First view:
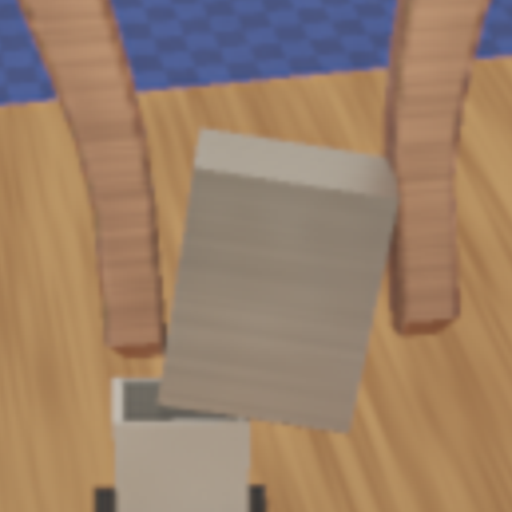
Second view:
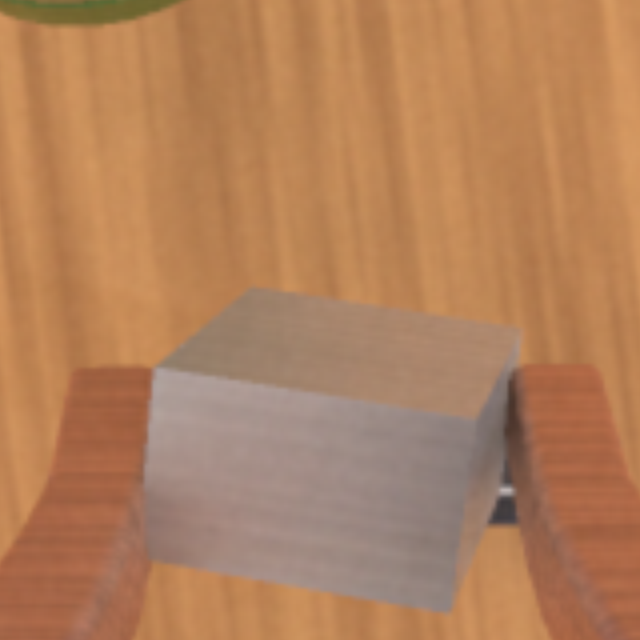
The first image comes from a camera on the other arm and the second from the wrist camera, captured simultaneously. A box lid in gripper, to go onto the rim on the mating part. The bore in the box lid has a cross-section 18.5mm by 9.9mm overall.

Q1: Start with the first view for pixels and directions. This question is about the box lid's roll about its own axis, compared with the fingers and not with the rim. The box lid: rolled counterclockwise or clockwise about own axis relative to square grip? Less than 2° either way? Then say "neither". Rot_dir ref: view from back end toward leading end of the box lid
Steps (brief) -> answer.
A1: Across its leading end, its midline runs from [161, 379] to [347, 408]
Square in the fingers, that would run from [161, 384] to [346, 403]
So it's rolled about 7° clockwise
Answer: clockwise

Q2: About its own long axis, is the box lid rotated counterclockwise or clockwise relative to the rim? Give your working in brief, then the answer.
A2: Across its leading end, its midline runs from [161, 379] to [347, 408]
Matched to the rim, that would run from [161, 384] to [346, 403]
So it's rolled about 7° clockwise
Answer: clockwise

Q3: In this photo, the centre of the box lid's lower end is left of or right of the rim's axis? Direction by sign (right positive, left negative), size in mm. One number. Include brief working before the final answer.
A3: Leading end at [254, 393], rim at [181, 399]
Gap along the axis ≈ 4.8 mm
Pushed straight on, it lands at [253, 422]
Its miss has a component of 72.3 px right
Scale that way ≈ 8.08 px/mm
Offset = 72.3 / 8.08 = 8.9 mm
Answer: 8.9

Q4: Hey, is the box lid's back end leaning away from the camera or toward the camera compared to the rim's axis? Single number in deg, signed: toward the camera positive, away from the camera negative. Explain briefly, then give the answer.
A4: If it were straight, the box lid would be seen about 46° from end-on
It's seen about 63° from end-on
Its back end leans 63 - 46 = 17° away from the camera, so its leading end points toward the camera
Answer: -17

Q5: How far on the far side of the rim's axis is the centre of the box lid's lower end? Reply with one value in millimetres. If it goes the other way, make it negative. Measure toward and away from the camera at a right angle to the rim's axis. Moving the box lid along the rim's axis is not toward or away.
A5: -3.7

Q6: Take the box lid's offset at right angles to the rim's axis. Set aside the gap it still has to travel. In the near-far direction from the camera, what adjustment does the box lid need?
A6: Move it farther from the camera.

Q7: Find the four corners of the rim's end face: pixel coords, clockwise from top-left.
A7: [113, 378], [247, 375], [250, 421], [113, 424]

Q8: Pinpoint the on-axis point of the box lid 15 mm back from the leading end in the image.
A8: [274, 281]

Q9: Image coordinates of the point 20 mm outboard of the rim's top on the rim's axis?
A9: [181, 277]

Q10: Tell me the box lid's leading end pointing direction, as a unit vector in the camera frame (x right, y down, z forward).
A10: [-0.14, 0.90, 0.41]

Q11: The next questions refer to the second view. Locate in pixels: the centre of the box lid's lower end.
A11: [376, 388]

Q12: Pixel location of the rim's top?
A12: [478, 443]

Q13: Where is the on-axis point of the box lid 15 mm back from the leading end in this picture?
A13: [342, 435]

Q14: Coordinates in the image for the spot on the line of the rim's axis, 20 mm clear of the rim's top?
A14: [486, 440]

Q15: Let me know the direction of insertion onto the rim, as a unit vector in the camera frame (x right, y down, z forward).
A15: [0.04, 0.04, 1.00]

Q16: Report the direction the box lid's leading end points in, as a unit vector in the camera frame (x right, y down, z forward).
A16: [0.20, -0.23, 0.95]

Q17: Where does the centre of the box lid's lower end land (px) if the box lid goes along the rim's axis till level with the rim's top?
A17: [377, 390]

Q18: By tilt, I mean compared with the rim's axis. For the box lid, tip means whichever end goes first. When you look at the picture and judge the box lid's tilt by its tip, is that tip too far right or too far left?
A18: The tip is too far right.

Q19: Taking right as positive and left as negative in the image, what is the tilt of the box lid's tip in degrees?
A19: 9°

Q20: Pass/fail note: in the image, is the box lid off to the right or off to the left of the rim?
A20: Off to the left
